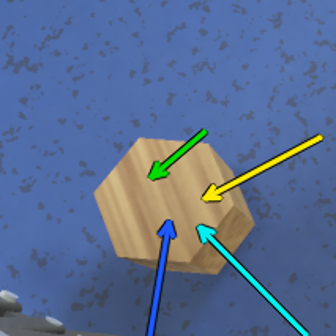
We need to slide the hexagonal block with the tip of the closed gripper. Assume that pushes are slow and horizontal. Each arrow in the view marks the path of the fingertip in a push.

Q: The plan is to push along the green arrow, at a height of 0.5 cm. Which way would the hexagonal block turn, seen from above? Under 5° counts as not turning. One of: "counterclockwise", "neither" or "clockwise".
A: counterclockwise
